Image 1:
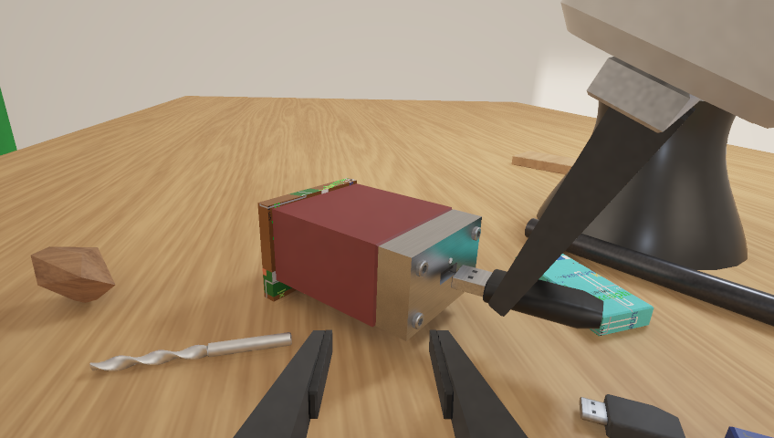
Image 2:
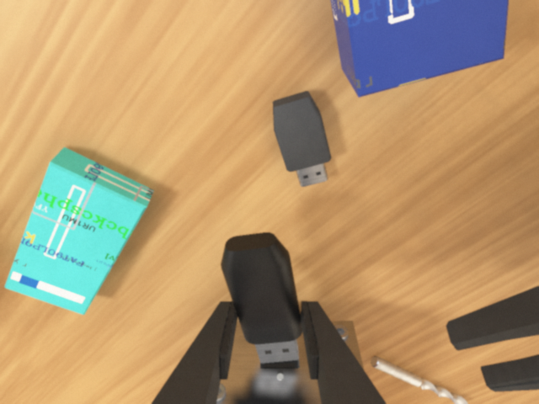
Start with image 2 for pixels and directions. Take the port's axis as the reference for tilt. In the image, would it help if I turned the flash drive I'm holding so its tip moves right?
No
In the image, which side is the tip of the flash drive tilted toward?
Right
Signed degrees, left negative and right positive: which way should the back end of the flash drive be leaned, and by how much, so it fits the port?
+9°
